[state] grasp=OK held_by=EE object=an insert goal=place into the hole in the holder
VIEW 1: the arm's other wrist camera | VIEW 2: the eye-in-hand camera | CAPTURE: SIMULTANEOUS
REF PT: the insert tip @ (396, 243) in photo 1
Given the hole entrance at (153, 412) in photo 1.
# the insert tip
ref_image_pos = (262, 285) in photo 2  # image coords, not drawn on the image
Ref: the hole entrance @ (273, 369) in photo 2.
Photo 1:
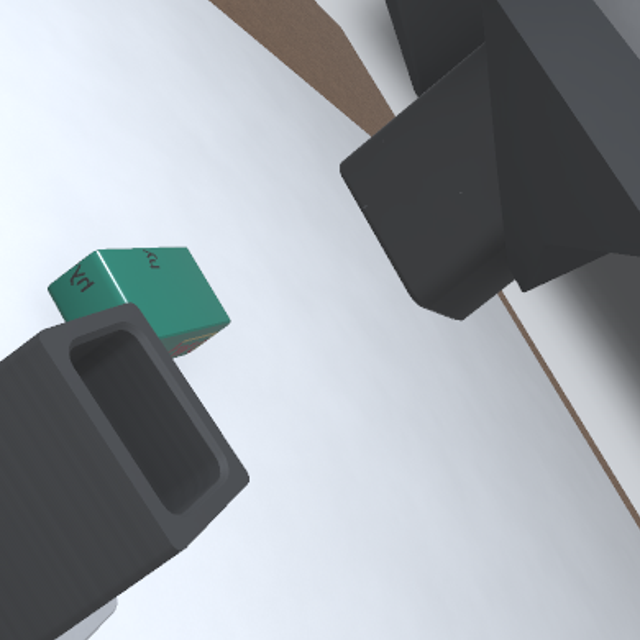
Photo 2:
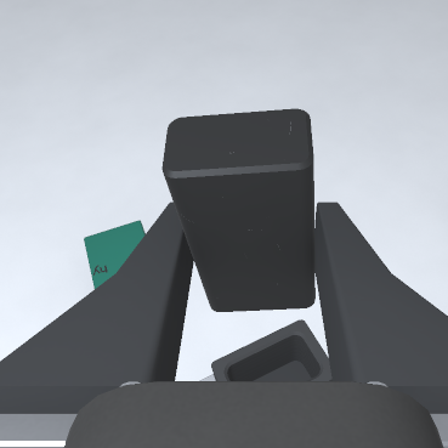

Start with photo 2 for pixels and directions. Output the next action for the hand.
Swing the insert's tail end 2.0 deg right and 2.7 deg away from the camera, pivoting on its tip. Turn it 26.7 deg counterclockwise, as seen from its tail end. Move the insert 1.1 mm right and 4.5 mm towards the camera. Then slide it straight in.
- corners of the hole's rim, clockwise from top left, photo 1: (66, 347), (133, 322), (230, 469), (177, 519)
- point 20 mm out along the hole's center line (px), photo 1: (249, 343)
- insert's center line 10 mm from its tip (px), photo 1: (444, 205)
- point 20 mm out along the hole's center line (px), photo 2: (271, 343)
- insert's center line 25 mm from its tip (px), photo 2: (253, 235)
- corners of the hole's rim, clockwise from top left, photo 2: (223, 367), (299, 330), (324, 370), (245, 411)
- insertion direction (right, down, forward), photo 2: [0.07, 0.62, 0.78]
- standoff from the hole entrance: 48.1 mm
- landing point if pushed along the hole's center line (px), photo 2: (269, 357)
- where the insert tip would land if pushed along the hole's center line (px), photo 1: (170, 407)
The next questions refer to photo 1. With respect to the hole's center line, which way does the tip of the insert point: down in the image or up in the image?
down
